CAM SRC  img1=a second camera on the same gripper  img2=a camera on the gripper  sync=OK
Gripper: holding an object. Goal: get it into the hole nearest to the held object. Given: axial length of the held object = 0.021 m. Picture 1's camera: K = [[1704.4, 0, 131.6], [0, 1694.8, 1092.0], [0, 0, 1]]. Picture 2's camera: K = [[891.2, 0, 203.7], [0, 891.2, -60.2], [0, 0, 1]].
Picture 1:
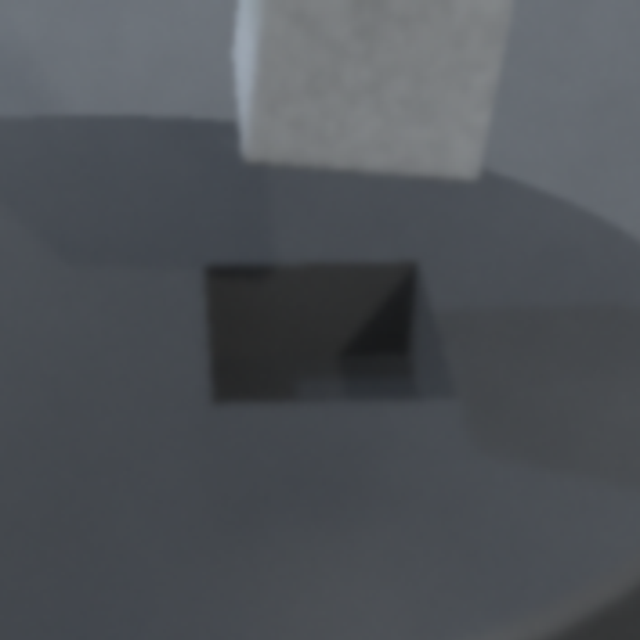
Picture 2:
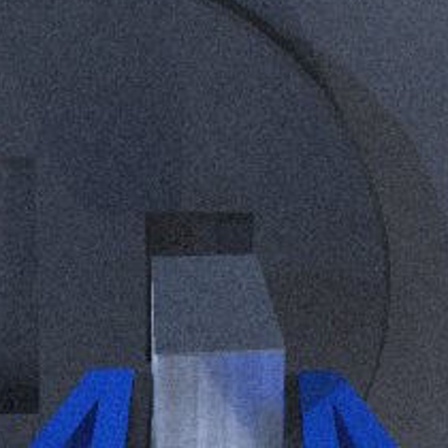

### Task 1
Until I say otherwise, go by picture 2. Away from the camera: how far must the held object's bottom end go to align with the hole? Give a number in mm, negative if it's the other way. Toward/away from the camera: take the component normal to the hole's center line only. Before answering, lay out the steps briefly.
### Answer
Picture 2: leading end at (203, 332), hole at (199, 288)
Picture 1: leading end at (346, 117), hole at (321, 327)
Let g be the gap along the axis, d the offset away from picture 2's camera, and s the offset to the right in picture 2
s ≈ 0.7 mm
In picture 2 it looks 4.8 mm out along the axis: 0.45 g + 0.89 d - 0.01 s = 4.8
In picture 1 it looks 10.9 mm out along the axis: 0.93 g - 0.37 d + 0.02 s = 10.9
Solving: g = 11.5 mm, d = -0.4 mm
=> 0.4
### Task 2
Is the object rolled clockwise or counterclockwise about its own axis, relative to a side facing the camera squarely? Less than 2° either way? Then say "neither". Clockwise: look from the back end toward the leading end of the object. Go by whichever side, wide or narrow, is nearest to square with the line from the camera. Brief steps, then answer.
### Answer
Across its leading end, its midline runs from (151, 334) to (255, 330)
Square to the camera, that would run from (151, 341) to (255, 323)
So it's rolled about 8° clockwise
=> Clockwise
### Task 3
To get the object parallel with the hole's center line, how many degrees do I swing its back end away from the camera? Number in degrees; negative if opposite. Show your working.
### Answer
Leading end at (203, 332)
10 mm back along its center line: (210, 382)
If it were straight, that would be at (202, 383)
The difference has a component of 0.6 px toward the camera
At about 8.92 px/mm, that's 0.6 / 8.92 = 0.1 mm
Its back end leans asin(0.1 / 10) = 1° that way, so its leading end points away from the camera
=> 1
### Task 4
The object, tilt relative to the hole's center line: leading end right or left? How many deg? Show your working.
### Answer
Leading end at (203, 332)
10 mm back along its center line: (210, 382)
If it were straight, that would be at (202, 383)
The difference has a component of 8.7 px right
At about 9.43 px/mm, that's 8.7 / 9.43 = 0.9 mm
Its back end leans asin(0.9 / 10) = 5° that way, so its leading end points left
=> Left, 5°
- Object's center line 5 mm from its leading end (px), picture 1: (361, 16)
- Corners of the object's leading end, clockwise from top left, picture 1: (232, 58), (435, 75), (476, 184), (243, 165)
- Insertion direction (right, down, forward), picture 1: [0.02, 0.69, 0.72]
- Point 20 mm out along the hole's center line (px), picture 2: (195, 378)
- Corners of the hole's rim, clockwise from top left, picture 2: (145, 211), (253, 212), (252, 364), (146, 363)
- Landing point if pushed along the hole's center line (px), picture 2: (205, 285)
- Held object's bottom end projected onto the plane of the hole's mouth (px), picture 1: (333, 324)
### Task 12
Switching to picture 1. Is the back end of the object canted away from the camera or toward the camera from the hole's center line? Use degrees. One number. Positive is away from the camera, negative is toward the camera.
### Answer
1
